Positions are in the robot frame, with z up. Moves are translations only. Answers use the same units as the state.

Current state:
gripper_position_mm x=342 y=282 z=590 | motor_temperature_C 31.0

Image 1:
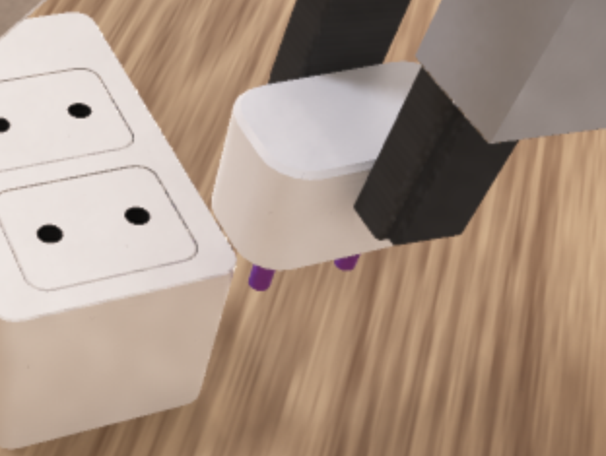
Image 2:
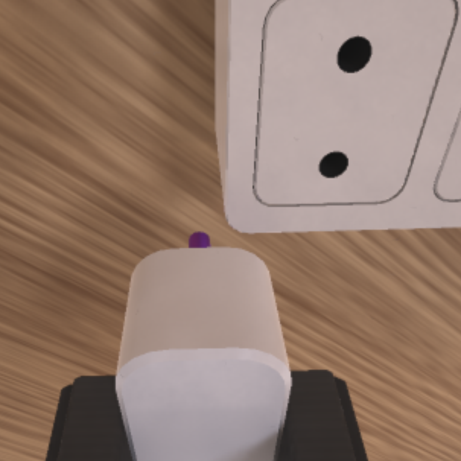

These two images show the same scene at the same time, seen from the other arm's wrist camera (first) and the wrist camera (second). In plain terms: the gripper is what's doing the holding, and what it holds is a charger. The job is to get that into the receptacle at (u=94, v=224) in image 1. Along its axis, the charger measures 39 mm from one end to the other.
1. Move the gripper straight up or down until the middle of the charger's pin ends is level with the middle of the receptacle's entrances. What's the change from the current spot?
x=0 y=0 z=-1
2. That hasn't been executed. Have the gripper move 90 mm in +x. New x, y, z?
x=432 y=282 z=590
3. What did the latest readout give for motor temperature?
31.0 C
